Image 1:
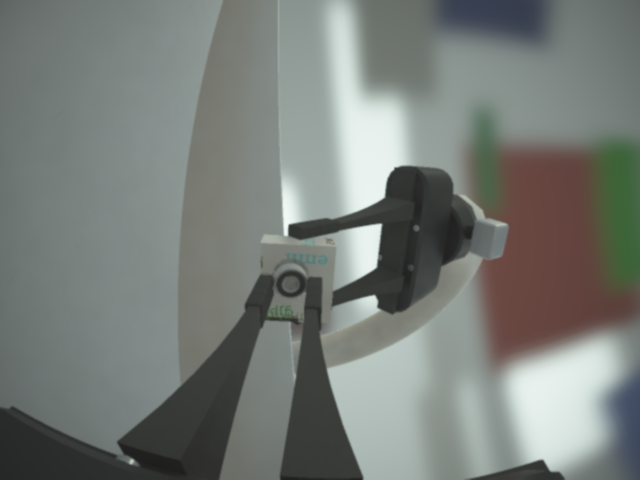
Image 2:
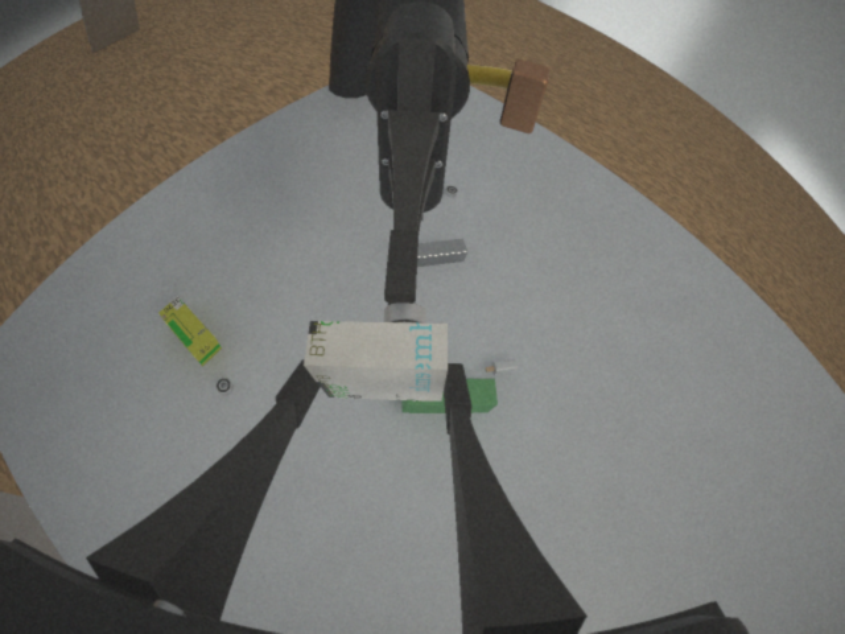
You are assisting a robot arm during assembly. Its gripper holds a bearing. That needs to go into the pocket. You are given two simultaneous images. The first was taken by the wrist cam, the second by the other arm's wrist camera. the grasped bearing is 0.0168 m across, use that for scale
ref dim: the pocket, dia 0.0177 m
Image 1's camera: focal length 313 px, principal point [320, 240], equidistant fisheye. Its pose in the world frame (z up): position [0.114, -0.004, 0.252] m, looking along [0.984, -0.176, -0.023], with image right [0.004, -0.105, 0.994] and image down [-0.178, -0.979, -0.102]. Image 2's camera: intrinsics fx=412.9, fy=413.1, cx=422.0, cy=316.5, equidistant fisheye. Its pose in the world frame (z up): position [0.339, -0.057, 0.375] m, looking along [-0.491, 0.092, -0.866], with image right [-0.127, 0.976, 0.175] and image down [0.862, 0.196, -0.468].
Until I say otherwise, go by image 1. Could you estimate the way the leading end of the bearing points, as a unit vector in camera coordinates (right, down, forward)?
[-0.14, -0.31, 0.94]
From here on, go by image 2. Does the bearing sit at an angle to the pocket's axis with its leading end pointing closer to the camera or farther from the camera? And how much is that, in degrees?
farther, 6°
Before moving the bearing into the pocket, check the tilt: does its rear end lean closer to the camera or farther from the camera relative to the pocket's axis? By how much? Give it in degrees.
closer, 6°
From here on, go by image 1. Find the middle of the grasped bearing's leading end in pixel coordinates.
[290, 278]
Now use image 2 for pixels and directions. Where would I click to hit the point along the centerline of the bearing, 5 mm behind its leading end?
[405, 314]
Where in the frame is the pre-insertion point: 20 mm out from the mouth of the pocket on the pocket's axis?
[401, 302]
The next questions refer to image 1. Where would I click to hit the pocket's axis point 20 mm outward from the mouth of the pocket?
[288, 291]
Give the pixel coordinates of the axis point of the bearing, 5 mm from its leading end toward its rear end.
[290, 283]
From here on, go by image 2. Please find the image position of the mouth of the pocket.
[398, 348]
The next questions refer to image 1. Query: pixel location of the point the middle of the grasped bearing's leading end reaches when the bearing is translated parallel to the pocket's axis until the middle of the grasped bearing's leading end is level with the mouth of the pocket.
[290, 271]
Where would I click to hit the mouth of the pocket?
[290, 274]
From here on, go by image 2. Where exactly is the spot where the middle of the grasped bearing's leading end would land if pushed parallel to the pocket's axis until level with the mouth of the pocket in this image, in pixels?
[404, 348]
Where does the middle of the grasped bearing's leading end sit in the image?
[404, 325]
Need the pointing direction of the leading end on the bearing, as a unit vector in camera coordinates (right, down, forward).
[0.00, 0.94, -0.35]
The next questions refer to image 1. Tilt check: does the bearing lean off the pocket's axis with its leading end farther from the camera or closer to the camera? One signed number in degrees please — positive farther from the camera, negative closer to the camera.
-1
